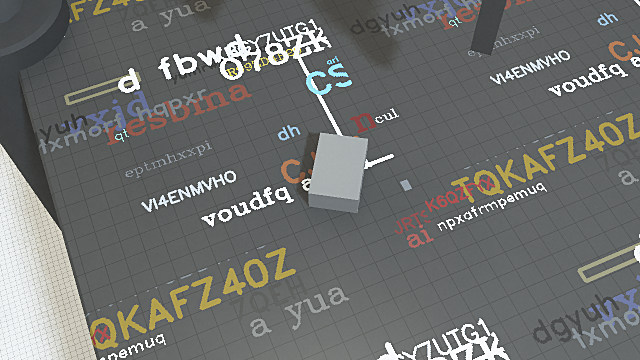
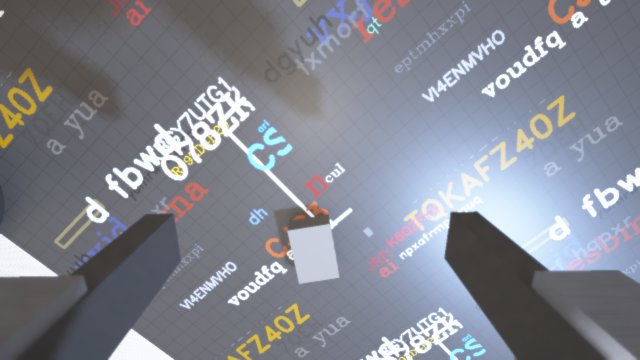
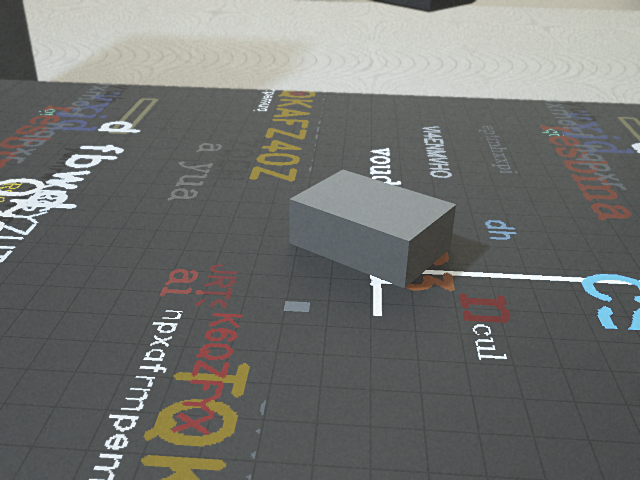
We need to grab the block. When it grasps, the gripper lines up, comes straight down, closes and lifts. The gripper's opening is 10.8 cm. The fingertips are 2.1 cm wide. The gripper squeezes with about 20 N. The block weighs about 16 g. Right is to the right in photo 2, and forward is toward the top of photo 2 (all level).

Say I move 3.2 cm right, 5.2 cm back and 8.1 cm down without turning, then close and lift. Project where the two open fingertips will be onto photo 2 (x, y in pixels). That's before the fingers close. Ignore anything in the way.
(282, 248) and (436, 246)

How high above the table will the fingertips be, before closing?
0.6 cm

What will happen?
It's held firmly, and lifts cleanly.

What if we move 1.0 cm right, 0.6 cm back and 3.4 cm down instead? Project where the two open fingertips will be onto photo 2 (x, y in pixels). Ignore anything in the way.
(226, 215) and (437, 213)

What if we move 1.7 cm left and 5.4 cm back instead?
(157, 345) and (395, 341)

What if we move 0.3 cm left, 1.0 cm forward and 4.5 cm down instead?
(204, 179) and (409, 177)

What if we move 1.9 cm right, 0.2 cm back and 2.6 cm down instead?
(241, 215) and (464, 213)
